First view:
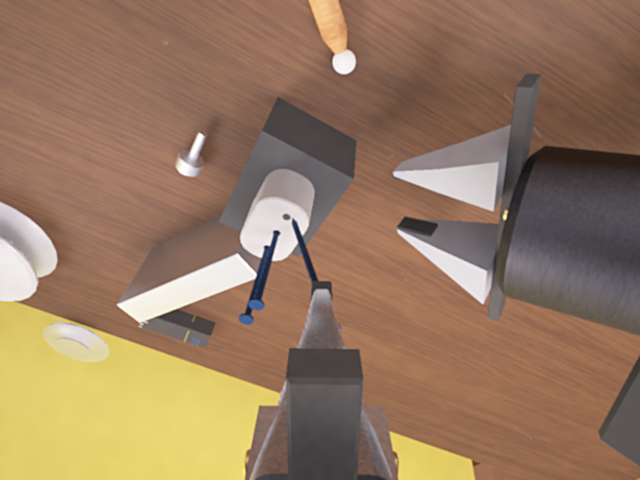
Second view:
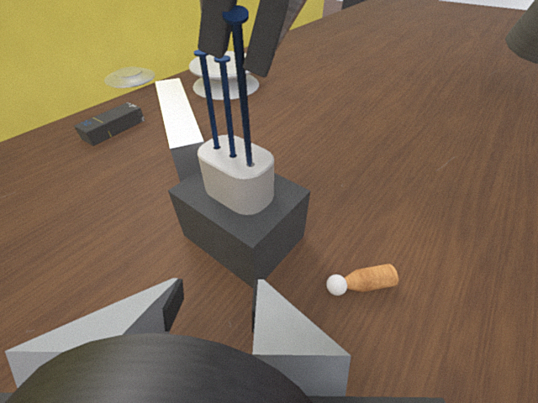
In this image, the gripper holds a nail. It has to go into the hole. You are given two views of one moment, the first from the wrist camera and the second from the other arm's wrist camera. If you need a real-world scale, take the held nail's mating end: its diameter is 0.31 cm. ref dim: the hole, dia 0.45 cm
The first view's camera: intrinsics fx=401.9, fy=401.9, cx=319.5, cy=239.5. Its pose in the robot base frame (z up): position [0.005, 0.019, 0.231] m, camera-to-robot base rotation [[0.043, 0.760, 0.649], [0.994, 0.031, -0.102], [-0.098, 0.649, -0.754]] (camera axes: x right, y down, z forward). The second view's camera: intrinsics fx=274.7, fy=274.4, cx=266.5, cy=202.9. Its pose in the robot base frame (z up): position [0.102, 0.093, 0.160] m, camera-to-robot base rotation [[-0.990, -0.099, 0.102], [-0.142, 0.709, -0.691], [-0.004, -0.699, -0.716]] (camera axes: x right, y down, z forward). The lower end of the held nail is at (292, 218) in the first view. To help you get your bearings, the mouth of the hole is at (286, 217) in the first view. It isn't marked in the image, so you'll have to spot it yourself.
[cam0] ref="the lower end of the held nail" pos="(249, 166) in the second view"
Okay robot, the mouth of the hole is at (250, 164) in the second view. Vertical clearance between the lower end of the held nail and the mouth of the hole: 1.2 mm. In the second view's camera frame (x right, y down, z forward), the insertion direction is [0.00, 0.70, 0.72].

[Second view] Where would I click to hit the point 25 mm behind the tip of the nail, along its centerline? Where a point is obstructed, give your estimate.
(246, 135)
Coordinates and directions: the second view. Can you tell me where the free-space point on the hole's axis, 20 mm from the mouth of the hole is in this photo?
(248, 130)
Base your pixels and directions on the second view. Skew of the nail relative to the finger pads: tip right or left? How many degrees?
14° right
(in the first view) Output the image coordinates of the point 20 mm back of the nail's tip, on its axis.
(300, 241)
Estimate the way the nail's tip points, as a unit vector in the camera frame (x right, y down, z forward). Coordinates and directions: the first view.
[-0.24, -0.58, 0.78]
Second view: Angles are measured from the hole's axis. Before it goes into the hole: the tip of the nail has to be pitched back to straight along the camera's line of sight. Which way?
Toward the lens
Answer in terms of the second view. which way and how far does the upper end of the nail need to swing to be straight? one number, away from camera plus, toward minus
+20°
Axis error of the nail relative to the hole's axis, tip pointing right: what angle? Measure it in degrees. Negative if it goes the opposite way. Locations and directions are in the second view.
1
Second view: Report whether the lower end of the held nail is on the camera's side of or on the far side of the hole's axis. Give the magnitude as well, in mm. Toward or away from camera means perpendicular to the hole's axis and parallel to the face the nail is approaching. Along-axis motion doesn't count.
3 mm to the camera's side
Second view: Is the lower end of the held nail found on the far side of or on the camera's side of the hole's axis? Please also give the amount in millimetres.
3 mm to the camera's side
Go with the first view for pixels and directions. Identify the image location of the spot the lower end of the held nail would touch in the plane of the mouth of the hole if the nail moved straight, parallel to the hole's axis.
(293, 216)
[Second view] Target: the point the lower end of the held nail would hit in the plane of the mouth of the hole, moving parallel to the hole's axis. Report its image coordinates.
(250, 168)
